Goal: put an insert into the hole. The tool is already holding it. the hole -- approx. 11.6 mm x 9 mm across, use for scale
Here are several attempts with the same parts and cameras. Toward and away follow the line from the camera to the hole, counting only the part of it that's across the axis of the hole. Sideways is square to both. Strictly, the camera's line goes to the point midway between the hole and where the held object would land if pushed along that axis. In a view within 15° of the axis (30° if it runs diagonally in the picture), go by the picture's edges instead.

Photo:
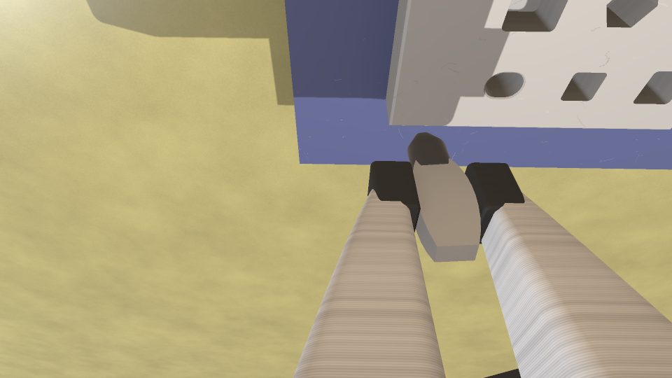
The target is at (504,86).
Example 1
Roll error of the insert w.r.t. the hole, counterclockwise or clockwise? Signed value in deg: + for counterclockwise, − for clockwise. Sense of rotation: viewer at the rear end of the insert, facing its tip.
6
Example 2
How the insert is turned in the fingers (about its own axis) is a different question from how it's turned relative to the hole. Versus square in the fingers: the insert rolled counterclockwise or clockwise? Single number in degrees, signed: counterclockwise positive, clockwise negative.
6
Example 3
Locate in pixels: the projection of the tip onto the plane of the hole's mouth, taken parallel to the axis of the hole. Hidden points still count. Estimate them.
(413,93)
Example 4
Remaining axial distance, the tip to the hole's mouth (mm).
21 mm

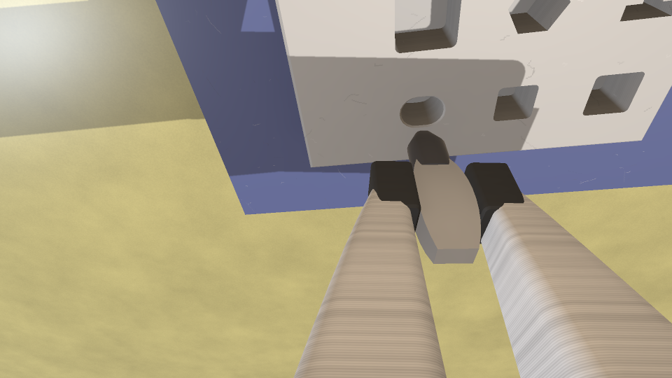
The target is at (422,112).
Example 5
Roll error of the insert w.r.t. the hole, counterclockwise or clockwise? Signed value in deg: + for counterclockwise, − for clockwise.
-5
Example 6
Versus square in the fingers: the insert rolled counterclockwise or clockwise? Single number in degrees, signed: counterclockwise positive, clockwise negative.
2
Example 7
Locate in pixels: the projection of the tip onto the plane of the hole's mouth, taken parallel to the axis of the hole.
(421,129)
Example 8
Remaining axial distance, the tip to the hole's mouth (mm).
3 mm

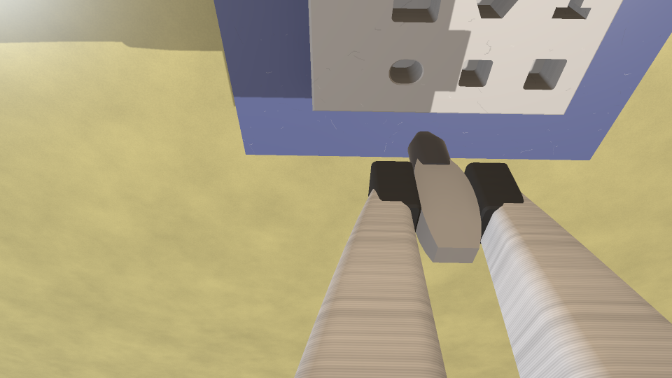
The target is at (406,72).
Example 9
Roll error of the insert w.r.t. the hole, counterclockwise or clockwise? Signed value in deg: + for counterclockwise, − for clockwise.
0
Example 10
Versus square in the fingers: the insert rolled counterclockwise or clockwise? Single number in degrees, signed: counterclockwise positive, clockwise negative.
0
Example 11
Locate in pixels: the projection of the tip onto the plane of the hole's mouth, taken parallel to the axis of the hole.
(406,72)
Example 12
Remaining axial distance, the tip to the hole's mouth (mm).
39 mm

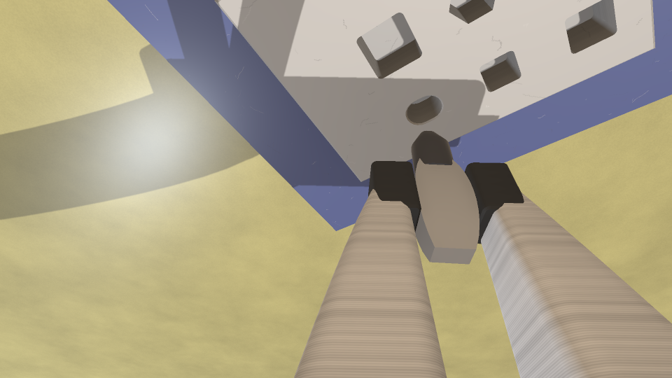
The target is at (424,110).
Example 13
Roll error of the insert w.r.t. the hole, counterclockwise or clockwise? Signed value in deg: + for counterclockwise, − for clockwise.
-34
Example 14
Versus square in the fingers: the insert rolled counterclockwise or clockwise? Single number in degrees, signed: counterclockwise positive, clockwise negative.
0
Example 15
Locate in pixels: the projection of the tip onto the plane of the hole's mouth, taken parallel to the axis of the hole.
(417,99)
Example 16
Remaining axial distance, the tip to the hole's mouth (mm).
20 mm

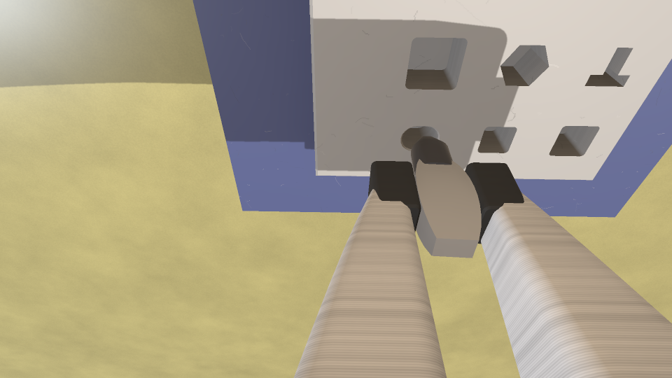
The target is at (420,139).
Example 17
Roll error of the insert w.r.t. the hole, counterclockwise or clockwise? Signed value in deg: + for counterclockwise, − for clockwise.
0
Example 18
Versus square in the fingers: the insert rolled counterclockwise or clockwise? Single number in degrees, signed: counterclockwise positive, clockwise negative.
0
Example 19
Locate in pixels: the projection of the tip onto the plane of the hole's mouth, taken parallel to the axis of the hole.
(420,119)
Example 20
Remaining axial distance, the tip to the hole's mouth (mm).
12 mm

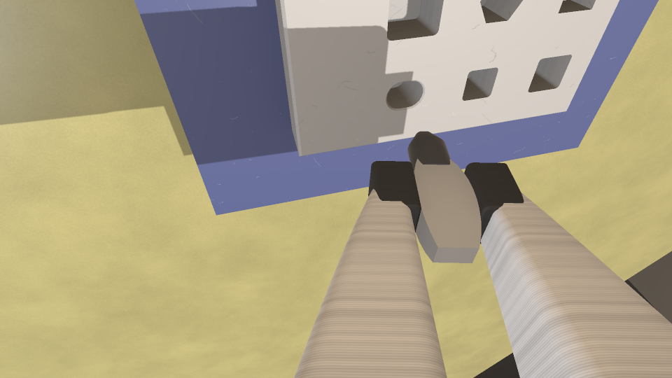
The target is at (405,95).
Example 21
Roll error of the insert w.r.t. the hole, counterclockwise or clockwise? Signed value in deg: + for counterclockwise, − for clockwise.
-2
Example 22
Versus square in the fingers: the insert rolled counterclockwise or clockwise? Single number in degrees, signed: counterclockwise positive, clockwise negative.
0
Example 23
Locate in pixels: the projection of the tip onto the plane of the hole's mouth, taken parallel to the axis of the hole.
(403,108)
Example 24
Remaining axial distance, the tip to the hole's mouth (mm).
15 mm

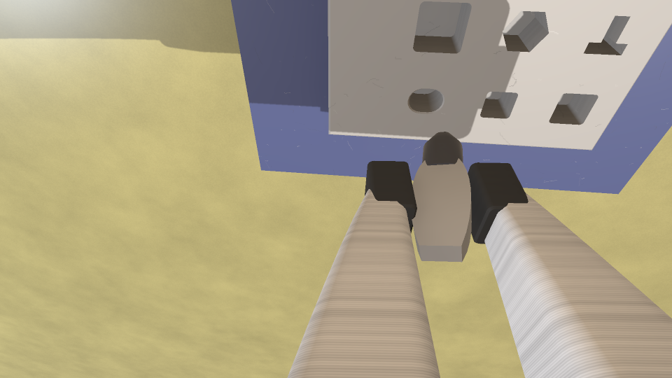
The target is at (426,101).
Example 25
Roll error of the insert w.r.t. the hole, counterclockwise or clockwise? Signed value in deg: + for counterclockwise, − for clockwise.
15
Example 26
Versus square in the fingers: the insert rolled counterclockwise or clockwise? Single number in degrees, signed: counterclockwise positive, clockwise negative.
15
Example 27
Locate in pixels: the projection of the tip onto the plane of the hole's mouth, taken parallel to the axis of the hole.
(432,87)
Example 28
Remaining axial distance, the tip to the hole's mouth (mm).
28 mm

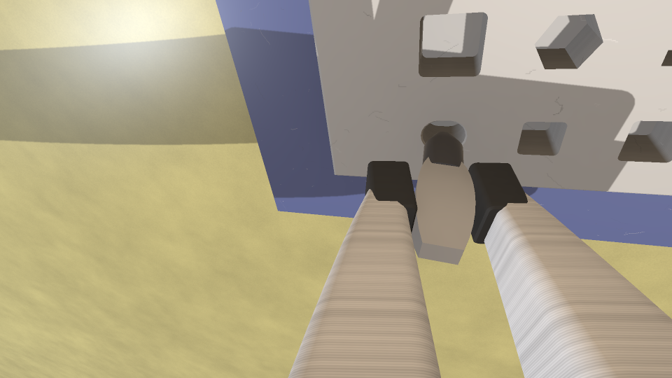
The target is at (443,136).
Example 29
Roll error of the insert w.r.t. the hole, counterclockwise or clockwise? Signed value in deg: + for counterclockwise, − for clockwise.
-8
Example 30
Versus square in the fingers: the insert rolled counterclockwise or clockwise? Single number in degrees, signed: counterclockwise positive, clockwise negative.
0
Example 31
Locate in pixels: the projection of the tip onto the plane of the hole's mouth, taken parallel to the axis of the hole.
(443,136)
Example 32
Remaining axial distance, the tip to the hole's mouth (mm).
0 mm
